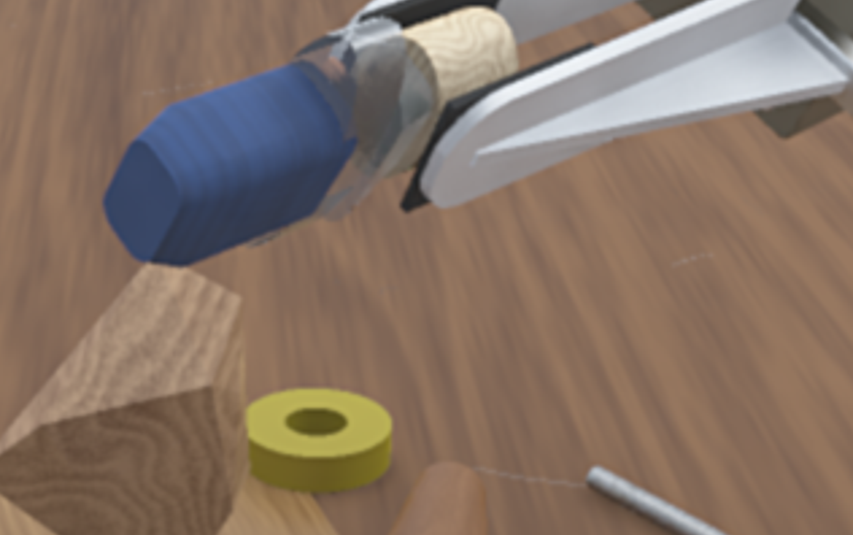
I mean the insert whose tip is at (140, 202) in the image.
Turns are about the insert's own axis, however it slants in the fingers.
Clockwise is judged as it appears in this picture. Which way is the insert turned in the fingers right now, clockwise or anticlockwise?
clockwise
